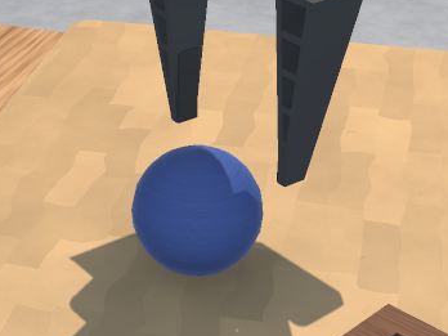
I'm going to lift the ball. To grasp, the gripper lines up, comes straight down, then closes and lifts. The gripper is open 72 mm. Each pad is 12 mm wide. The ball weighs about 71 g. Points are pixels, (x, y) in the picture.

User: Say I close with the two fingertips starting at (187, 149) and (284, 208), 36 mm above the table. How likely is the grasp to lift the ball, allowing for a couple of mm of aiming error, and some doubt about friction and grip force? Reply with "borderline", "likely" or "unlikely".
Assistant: unlikely
